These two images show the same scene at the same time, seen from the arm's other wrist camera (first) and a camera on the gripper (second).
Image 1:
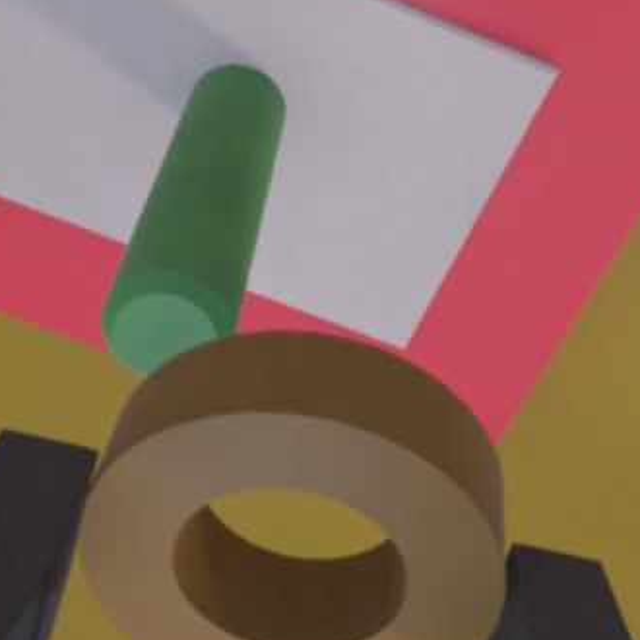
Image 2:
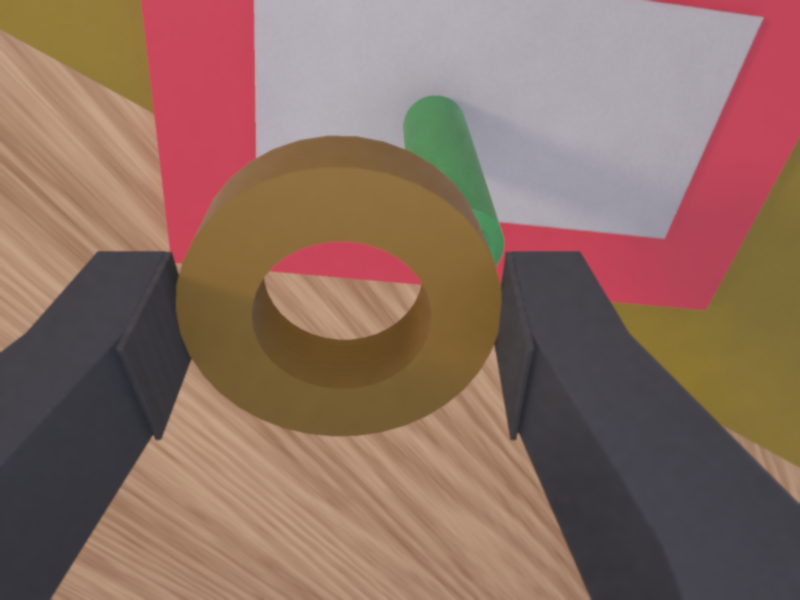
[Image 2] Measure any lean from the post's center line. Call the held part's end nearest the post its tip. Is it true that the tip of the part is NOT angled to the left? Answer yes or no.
no

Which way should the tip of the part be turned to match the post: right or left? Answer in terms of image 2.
Right

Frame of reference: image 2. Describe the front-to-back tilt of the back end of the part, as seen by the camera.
Leaning toward the camera

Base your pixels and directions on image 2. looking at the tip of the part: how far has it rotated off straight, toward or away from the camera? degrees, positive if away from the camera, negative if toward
+4°

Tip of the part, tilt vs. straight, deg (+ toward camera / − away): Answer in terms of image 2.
-4°

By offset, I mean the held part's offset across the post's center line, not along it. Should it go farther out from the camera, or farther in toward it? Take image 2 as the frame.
Farther out from the camera, 5.8 mm.

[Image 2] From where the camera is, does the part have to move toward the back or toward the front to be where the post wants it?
back

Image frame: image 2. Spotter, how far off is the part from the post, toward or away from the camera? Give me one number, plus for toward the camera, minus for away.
+5.8 mm

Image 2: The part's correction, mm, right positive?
19.7 mm
